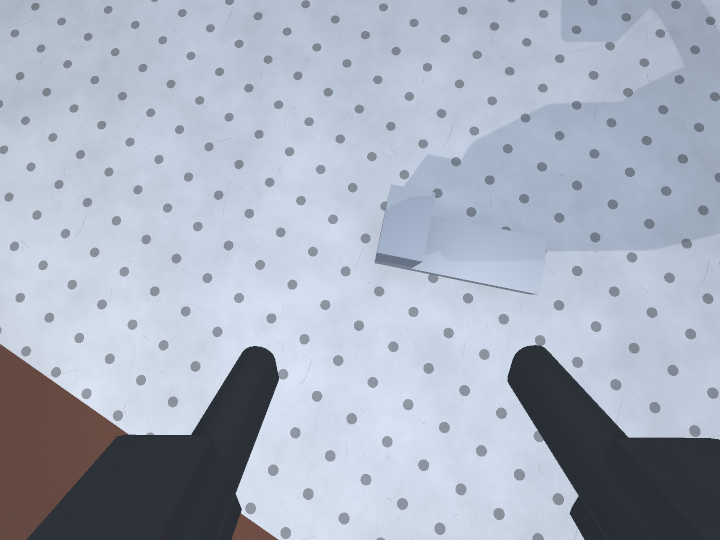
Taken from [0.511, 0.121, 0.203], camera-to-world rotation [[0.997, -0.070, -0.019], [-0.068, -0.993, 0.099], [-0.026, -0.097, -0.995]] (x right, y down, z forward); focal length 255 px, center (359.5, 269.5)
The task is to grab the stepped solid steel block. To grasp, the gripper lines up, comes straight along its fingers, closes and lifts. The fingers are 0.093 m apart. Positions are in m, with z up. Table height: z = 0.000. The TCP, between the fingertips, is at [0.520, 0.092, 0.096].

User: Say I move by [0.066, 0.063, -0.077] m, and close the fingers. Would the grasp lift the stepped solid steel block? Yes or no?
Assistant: No

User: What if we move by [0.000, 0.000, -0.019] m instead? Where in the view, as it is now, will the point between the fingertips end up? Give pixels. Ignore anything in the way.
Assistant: [388, 354]

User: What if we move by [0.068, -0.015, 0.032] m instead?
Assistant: [660, 439]

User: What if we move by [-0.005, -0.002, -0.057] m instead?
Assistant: [375, 344]

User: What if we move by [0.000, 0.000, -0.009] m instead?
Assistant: [390, 360]

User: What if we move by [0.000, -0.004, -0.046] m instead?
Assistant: [384, 351]

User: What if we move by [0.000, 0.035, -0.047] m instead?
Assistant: [379, 283]

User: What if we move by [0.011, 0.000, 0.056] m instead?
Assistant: [483, 445]

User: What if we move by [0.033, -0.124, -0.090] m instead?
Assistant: [439, 507]
